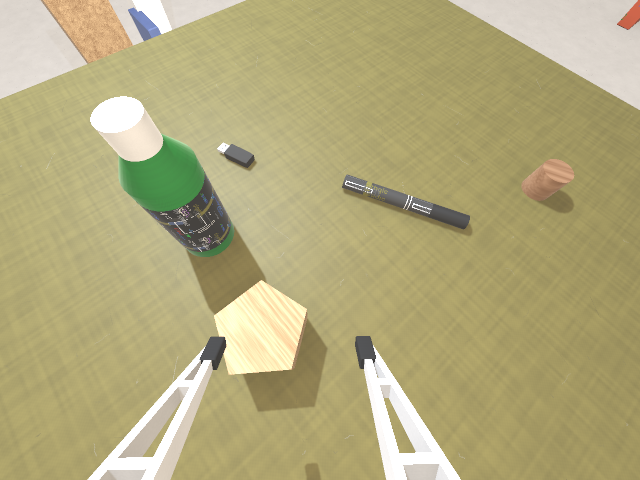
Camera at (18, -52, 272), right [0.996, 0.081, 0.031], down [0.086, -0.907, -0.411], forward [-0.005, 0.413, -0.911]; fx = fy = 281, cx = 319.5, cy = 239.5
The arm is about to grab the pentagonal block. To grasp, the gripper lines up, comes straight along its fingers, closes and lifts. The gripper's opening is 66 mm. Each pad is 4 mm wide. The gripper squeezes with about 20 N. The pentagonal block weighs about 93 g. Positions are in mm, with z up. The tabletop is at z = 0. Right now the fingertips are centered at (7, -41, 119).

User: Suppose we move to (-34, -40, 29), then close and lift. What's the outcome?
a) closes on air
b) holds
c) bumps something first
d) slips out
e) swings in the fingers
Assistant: c

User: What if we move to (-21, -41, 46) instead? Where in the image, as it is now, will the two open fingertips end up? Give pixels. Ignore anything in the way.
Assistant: (216, 346) and (304, 345)

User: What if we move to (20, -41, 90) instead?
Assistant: (261, 347) and (369, 346)

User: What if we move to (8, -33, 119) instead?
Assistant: (232, 326) and (358, 325)

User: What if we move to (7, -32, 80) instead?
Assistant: (245, 331) and (346, 331)

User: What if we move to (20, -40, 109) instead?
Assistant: (255, 343) and (376, 342)

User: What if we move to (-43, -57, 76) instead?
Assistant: (160, 367) and (266, 366)

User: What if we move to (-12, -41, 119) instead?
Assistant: (190, 338) and (319, 337)

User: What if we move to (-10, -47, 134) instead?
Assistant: (178, 349) and (324, 348)
